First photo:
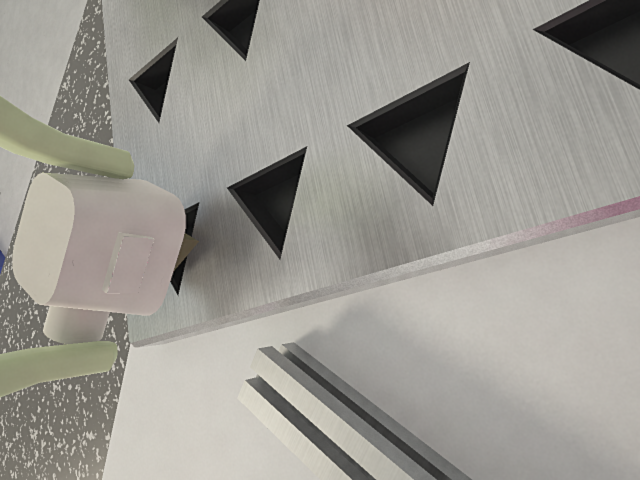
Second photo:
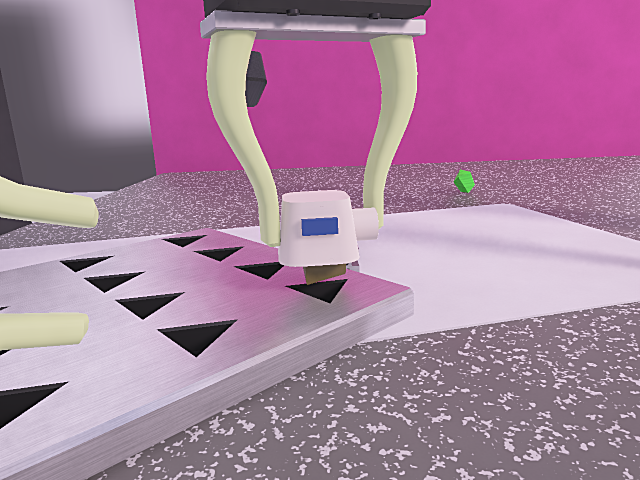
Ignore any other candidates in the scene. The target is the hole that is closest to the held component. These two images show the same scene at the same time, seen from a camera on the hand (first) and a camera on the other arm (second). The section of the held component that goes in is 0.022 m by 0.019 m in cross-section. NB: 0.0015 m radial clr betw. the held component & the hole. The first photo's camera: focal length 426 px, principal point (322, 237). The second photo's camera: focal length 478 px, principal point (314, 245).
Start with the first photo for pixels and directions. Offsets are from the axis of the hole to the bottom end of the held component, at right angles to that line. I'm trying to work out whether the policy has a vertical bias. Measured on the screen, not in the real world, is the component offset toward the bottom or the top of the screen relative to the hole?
Bottom
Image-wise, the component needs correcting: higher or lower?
Higher
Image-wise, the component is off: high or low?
Low
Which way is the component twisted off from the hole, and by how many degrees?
Clockwise, 37°
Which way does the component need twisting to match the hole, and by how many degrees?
Counterclockwise, 37°
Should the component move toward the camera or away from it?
away
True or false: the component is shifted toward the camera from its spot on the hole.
True
